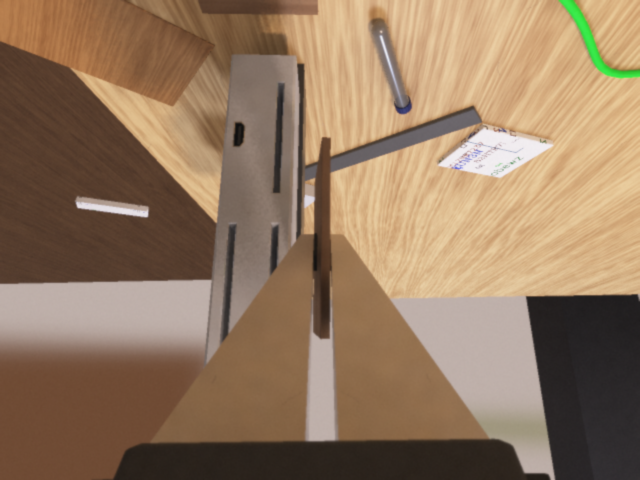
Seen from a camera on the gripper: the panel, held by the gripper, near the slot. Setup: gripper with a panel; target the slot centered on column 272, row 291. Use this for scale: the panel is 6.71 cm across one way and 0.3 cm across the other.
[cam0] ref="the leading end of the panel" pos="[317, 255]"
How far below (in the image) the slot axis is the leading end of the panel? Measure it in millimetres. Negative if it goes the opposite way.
-14
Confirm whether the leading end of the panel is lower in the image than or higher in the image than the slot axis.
higher
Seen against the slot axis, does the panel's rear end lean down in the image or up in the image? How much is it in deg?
8° down
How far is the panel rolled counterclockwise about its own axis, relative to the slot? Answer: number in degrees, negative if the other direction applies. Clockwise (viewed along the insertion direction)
0
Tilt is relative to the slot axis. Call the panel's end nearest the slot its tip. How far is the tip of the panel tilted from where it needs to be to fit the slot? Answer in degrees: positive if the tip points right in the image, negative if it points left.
-4°
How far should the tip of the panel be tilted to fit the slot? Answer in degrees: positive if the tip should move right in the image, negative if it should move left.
+4°
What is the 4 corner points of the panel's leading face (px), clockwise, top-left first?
[314, 183], [320, 184], [319, 331], [312, 332]
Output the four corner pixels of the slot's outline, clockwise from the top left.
[271, 223], [278, 223], [272, 367], [265, 367]
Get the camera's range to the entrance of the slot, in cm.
19.3 cm
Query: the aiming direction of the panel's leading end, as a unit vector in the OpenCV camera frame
[-0.10, 0.18, 0.98]
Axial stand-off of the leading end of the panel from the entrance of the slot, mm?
Unclear from nearly end-on: roughly 10 to 30 mm. A look from the side would help.
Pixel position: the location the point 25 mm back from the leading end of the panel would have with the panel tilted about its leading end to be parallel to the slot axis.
[316, 237]
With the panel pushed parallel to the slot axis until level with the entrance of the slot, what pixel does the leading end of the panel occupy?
[317, 262]
